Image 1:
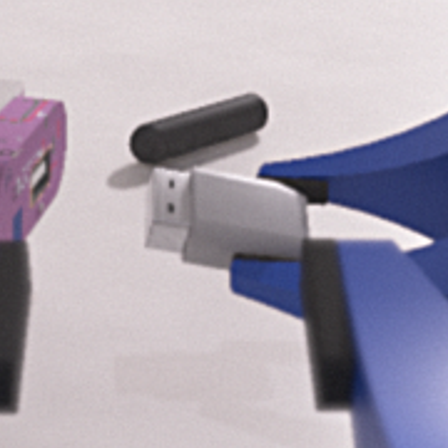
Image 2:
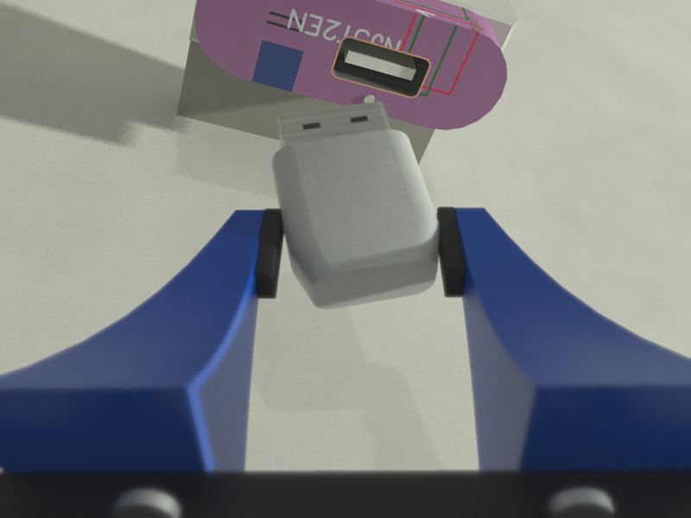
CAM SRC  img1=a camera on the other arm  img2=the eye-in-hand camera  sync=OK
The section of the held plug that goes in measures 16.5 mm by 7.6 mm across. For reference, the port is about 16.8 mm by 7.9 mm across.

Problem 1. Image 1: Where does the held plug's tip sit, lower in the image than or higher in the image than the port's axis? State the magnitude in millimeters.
4 mm lower

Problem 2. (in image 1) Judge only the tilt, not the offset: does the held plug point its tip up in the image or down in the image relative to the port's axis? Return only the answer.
up

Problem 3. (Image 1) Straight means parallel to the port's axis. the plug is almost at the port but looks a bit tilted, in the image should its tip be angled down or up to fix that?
its tip should be angled down.

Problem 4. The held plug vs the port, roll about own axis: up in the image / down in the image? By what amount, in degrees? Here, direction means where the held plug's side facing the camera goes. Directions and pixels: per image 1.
19° down

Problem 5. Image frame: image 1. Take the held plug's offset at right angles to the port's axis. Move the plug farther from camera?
Yes

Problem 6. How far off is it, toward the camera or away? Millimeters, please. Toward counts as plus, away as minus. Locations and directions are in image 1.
+9 mm

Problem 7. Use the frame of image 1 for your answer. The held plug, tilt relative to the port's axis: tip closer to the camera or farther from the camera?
closer
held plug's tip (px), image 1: (149,207)
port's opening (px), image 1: (40,176)
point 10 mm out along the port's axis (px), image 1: (89,181)
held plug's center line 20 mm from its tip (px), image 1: (249,226)
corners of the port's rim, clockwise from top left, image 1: (51,145), (49,181), (30,208), (30,170)
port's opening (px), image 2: (381,68)
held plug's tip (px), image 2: (331,124)
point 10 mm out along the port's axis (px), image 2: (385,95)
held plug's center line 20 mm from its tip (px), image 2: (358,223)
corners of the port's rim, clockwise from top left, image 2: (344,36), (431,61), (415,98), (331,74)
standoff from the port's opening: 24 mm
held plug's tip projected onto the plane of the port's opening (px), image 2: (328,54)
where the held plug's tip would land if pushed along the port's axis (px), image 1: (28,193)

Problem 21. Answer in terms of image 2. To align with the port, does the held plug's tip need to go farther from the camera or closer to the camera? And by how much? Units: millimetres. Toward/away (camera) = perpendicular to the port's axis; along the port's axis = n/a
4 mm farther

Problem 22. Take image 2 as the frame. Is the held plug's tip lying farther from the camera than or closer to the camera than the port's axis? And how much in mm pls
4 mm closer
